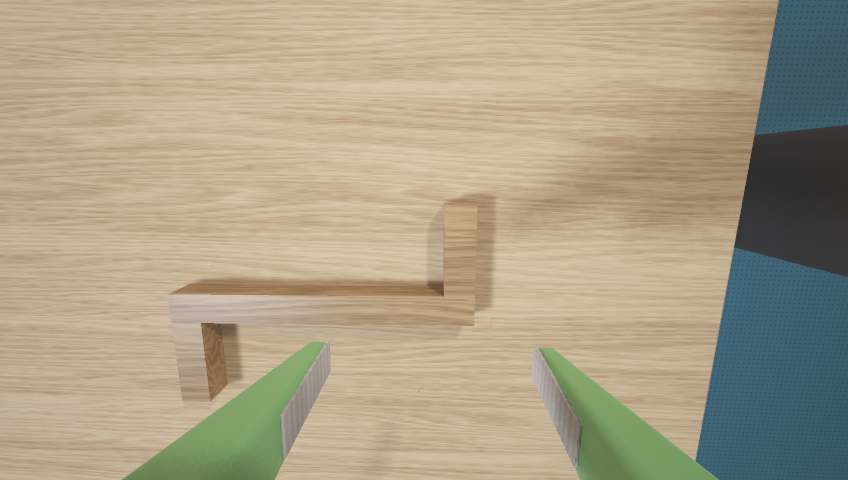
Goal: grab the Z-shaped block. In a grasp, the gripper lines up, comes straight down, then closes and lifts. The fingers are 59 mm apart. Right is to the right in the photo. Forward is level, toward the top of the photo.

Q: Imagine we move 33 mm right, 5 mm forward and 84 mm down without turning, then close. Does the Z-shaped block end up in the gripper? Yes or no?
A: No
